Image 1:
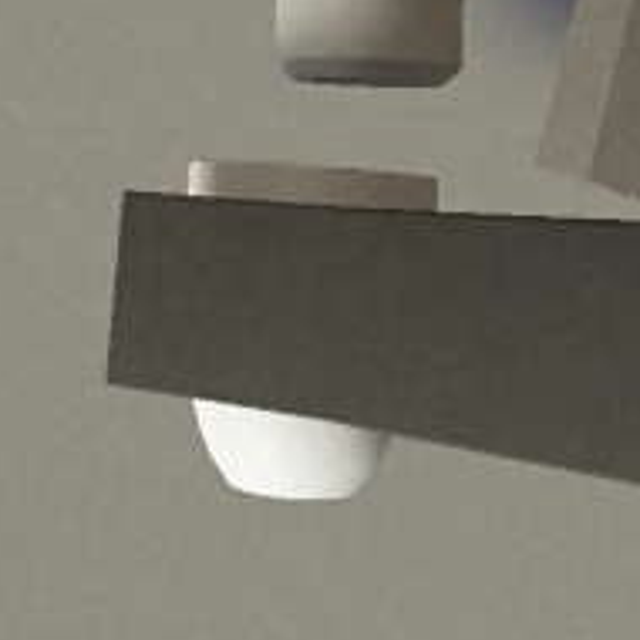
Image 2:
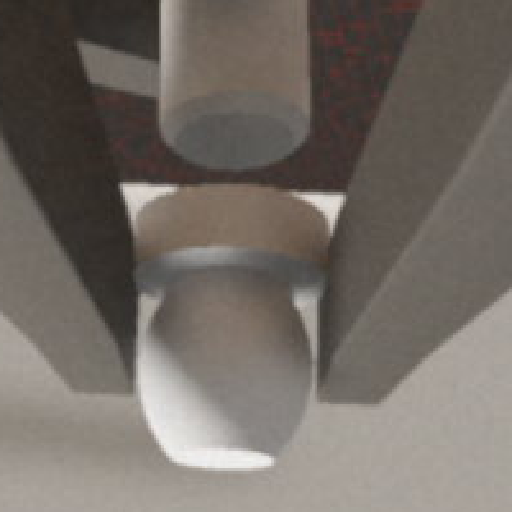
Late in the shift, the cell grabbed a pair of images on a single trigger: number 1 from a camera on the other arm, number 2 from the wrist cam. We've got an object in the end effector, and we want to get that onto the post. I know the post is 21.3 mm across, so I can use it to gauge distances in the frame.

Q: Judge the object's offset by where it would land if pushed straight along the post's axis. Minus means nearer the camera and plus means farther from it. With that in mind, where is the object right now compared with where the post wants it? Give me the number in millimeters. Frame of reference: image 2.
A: +6 mm
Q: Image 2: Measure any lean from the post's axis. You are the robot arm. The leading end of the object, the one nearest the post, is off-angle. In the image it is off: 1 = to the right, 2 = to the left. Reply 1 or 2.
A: 1
